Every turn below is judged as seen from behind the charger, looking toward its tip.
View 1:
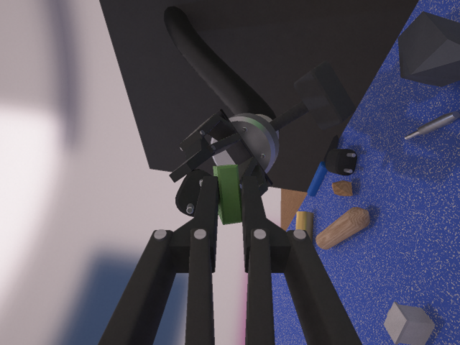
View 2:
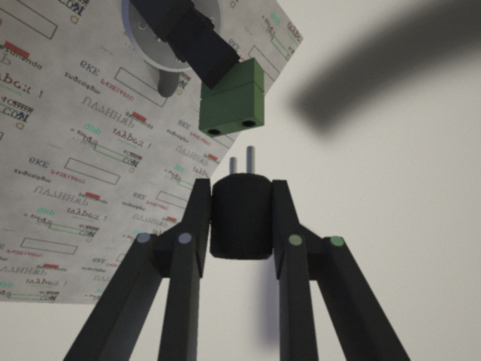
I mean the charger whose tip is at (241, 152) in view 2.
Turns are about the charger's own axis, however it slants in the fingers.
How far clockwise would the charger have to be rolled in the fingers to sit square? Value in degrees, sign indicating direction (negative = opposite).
-28.3
